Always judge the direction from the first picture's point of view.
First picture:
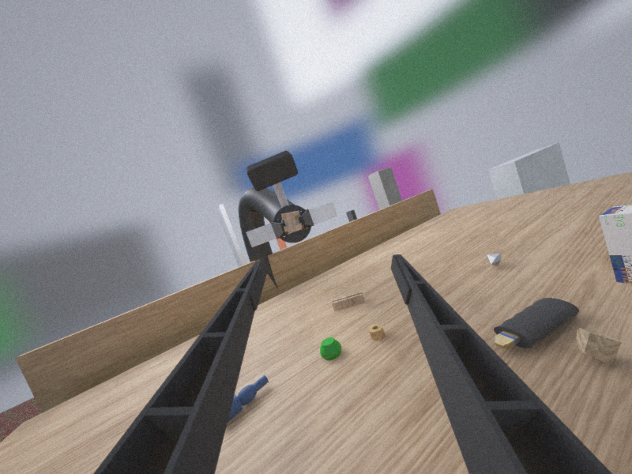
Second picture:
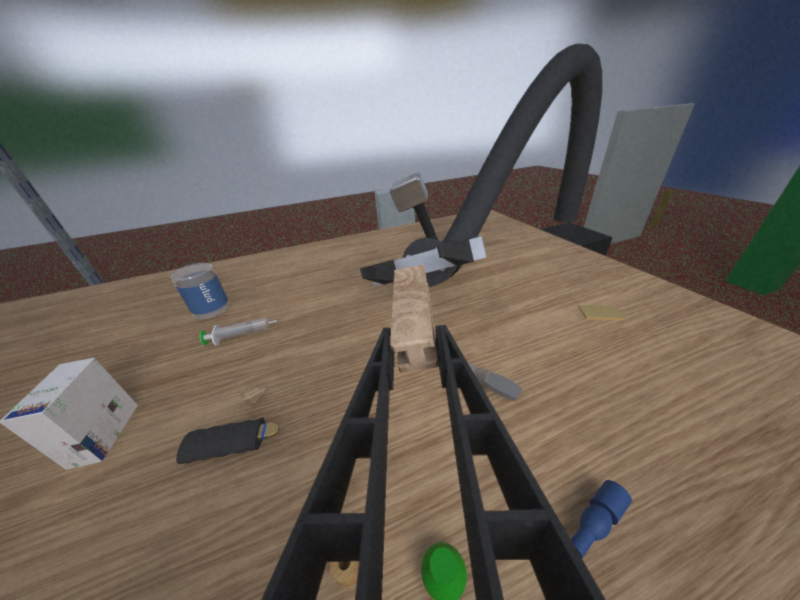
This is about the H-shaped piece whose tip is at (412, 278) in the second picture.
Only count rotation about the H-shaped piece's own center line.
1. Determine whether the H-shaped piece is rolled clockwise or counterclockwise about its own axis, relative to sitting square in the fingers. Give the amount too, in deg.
9° clockwise
